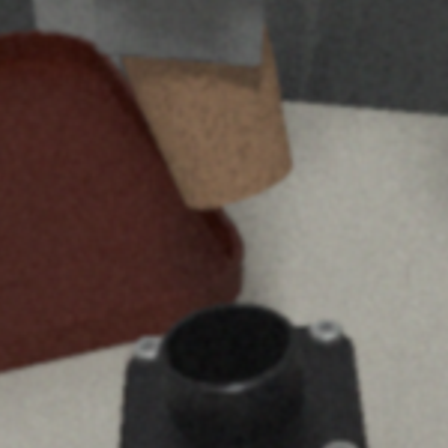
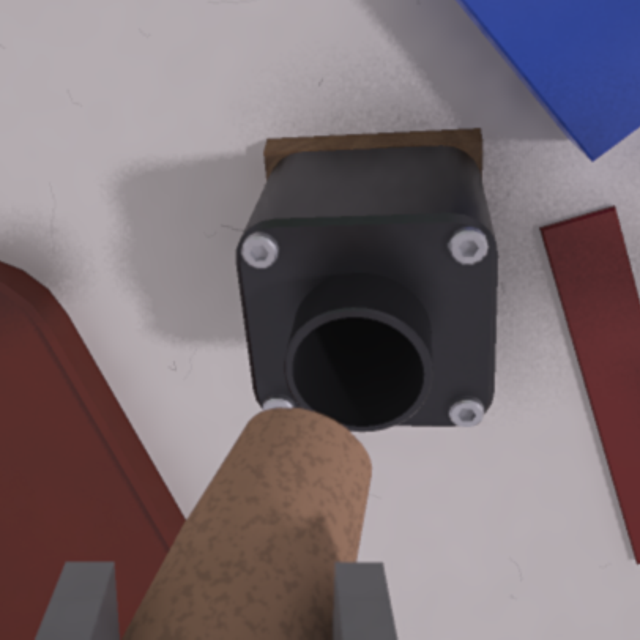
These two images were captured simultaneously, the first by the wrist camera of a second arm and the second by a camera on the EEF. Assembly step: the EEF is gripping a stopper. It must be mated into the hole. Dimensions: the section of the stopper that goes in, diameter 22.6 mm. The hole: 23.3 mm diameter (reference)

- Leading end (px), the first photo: [238, 183]
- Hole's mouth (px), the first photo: [227, 343]
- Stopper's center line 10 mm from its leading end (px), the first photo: [219, 123]
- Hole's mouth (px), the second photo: [357, 373]
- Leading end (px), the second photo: [306, 454]
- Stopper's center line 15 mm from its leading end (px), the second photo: [271, 545]
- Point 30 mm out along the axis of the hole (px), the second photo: [344, 493]
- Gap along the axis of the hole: 28.4 mm
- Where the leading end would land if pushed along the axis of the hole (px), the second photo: [325, 347]
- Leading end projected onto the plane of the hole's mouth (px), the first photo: [256, 323]
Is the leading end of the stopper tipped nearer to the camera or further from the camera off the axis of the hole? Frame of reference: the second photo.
Nearer
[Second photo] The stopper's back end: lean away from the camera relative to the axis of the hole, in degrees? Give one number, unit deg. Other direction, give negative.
13.2
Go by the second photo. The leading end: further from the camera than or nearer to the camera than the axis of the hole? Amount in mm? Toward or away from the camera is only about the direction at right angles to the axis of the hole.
4.6 mm nearer
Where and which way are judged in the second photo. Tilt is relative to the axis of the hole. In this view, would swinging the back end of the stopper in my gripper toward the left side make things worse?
Yes
